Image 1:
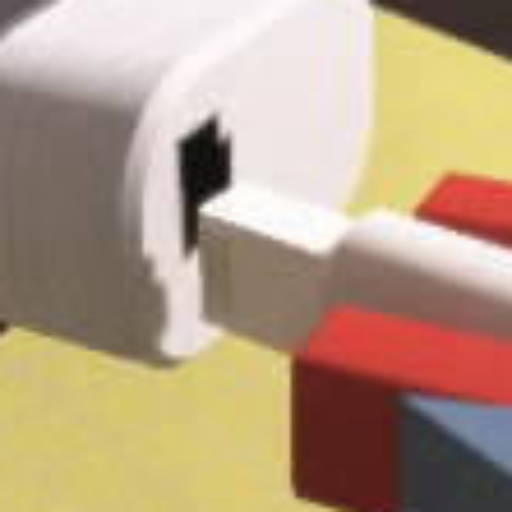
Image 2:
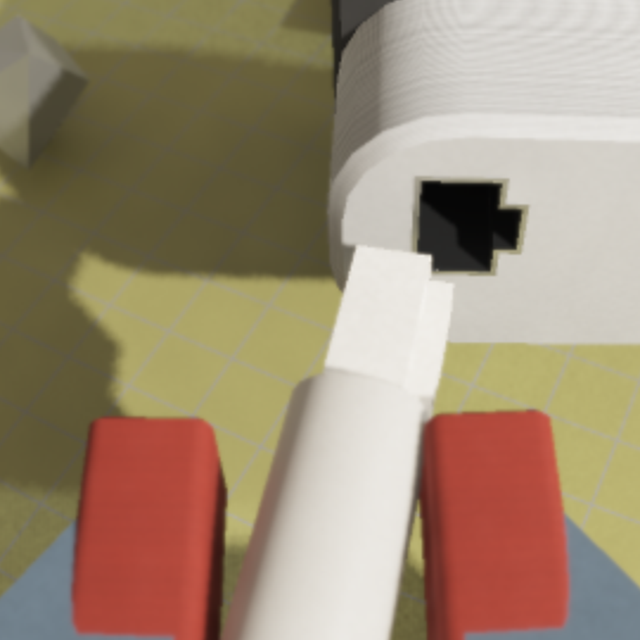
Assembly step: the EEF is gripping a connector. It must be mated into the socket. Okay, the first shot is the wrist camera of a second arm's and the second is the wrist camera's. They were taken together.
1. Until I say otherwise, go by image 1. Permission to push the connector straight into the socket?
Not yet. Swing the connector's rear end 5 deg up in the image and 8 deg away from the camera, pivoting on its tip. Shift the connector 5.4 mm up in the image and 3.6 mm away from the camera. Then push it straight in.
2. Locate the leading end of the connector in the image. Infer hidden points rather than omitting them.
x=219, y=250
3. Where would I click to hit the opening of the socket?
x=200, y=186
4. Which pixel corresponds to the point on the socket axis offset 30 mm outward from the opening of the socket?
x=502, y=257
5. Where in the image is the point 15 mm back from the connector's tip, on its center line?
x=356, y=302
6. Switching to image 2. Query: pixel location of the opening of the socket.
x=457, y=228
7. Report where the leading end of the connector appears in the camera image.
x=393, y=290
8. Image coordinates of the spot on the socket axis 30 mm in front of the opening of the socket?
x=465, y=519
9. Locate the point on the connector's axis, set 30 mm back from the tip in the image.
x=322, y=590
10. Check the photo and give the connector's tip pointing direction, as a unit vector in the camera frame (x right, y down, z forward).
[0.20, -0.72, 0.66]
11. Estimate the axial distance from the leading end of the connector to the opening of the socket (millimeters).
5.3 mm
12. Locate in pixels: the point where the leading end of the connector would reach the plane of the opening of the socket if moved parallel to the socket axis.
x=394, y=246
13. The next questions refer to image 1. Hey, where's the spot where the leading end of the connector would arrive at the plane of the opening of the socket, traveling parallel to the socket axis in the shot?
x=170, y=238
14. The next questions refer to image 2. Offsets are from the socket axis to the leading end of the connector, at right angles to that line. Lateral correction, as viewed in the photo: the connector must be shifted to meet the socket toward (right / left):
Right
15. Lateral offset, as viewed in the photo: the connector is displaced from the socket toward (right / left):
Left
